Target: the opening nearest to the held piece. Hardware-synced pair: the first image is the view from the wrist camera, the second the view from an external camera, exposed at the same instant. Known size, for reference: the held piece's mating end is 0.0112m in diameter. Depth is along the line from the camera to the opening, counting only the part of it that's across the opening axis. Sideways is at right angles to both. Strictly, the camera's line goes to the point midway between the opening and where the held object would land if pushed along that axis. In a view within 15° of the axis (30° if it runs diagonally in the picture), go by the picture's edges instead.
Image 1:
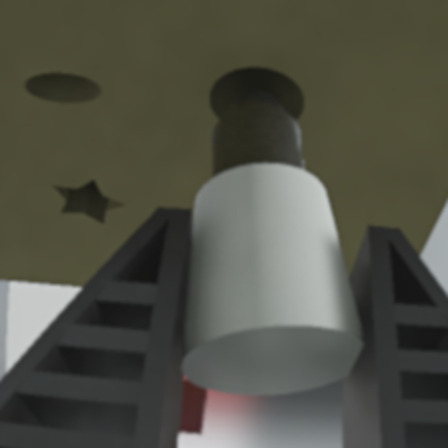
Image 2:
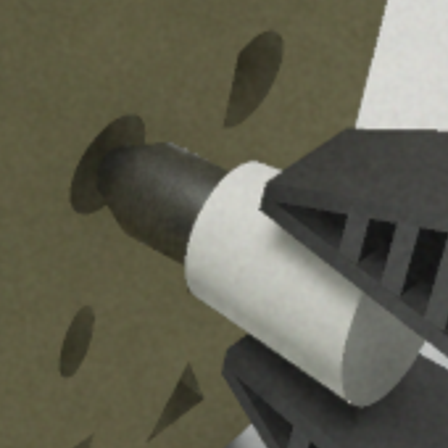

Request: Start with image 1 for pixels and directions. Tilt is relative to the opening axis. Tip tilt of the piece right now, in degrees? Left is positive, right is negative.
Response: +7°
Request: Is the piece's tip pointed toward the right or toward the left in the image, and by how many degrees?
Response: Toward the left, 7°
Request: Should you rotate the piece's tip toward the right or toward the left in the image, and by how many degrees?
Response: Toward the right, 7°
